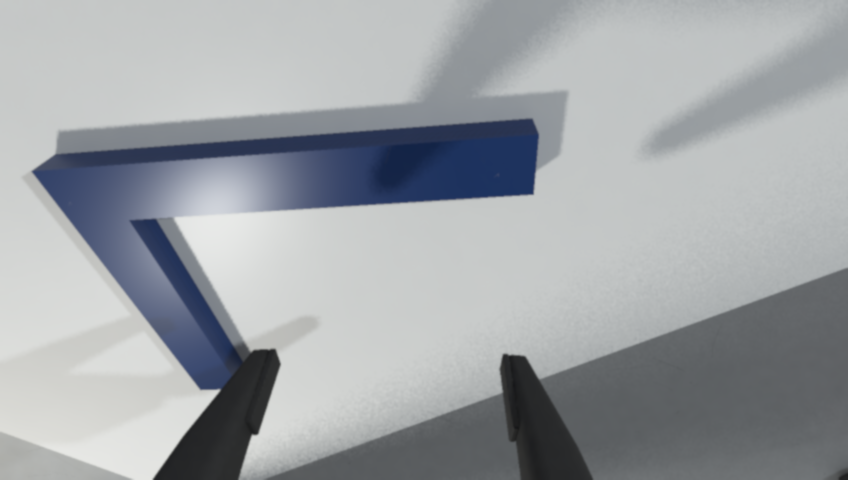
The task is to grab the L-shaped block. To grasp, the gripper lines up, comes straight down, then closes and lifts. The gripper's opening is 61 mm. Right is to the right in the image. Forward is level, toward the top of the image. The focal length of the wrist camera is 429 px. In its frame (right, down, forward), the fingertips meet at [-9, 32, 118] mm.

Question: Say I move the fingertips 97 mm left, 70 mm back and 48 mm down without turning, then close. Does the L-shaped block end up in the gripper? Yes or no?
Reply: Yes

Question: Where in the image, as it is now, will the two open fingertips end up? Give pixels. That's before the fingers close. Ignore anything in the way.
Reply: [133, 354] and [263, 357]

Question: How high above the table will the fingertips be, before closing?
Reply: 3 mm
